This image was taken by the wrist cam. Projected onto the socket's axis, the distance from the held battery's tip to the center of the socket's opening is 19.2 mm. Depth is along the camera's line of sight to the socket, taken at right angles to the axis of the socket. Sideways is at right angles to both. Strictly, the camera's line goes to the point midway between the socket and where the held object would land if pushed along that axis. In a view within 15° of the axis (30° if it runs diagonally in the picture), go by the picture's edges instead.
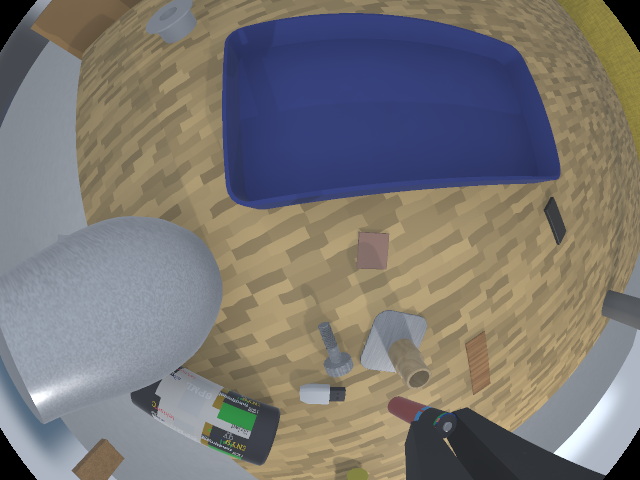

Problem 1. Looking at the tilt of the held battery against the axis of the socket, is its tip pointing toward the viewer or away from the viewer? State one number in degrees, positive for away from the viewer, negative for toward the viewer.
24.3
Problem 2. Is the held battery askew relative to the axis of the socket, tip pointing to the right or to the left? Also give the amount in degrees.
Left, 19.8°
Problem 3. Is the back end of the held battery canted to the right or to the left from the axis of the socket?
Right
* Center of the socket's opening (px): [419, 379]
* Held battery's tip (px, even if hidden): [396, 405]
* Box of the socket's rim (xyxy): [409, 370, 429, 387]
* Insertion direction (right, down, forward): [0.00, -0.07, 1.00]
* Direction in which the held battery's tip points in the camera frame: [-0.11, 0.44, 0.89]
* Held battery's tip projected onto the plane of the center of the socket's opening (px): [387, 384]
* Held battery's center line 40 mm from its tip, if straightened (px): [420, 465]
